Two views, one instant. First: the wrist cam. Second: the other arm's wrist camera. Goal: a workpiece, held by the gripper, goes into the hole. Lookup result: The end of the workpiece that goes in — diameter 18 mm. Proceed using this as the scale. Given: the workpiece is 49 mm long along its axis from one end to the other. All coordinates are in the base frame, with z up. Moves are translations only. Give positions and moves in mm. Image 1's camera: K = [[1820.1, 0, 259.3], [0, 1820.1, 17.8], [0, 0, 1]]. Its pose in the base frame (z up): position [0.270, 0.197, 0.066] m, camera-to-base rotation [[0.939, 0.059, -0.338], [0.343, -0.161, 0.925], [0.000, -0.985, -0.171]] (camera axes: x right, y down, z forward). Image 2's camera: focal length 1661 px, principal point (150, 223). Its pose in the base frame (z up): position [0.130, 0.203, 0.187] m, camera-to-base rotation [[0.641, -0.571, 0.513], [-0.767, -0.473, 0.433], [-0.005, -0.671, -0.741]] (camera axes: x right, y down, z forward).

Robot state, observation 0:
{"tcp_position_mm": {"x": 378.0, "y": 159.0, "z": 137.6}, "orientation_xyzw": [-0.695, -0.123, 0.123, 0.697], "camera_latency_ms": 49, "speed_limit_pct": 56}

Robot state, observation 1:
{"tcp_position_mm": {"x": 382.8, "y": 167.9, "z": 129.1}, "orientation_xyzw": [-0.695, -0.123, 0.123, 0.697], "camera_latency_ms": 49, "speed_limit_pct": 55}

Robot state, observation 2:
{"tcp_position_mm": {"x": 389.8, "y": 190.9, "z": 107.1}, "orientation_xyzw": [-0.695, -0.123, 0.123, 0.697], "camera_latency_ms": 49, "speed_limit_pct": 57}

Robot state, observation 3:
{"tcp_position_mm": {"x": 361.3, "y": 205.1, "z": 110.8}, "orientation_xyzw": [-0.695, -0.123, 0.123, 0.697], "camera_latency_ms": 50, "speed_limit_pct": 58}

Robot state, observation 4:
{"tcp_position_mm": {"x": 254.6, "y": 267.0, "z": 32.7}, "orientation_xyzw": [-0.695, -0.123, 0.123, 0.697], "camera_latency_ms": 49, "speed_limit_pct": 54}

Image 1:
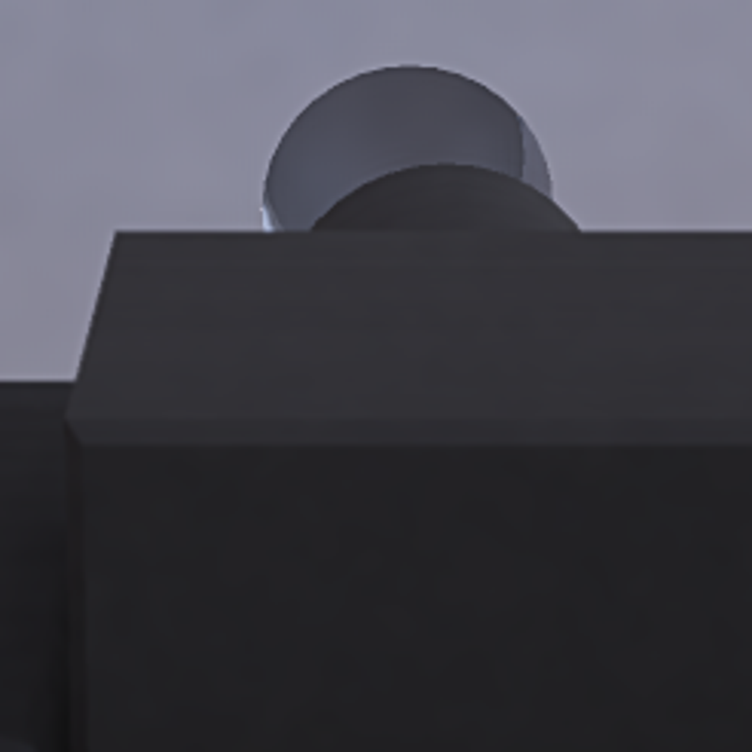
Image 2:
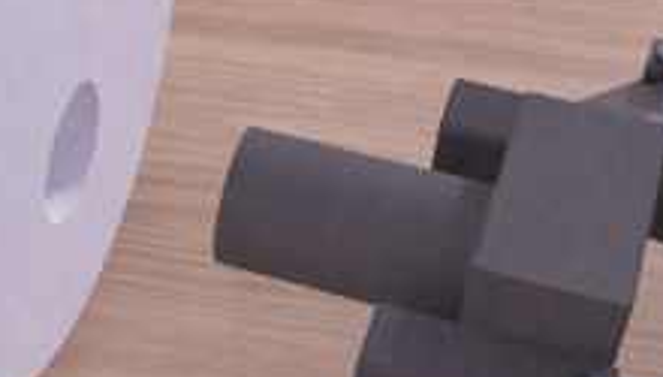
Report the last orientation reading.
[-0.695, -0.123, 0.123, 0.697]
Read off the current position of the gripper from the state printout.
{"x": 254.6, "y": 267.0, "z": 32.7}
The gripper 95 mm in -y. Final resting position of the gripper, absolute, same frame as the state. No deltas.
{"x": 254.6, "y": 172.0, "z": 32.7}
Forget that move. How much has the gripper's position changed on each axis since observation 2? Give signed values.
{"x": -135.2, "y": 76.1, "z": -74.4}
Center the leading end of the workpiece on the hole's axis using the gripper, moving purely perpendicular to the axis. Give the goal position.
{"x": 254.5, "y": 267.0, "z": 33.0}
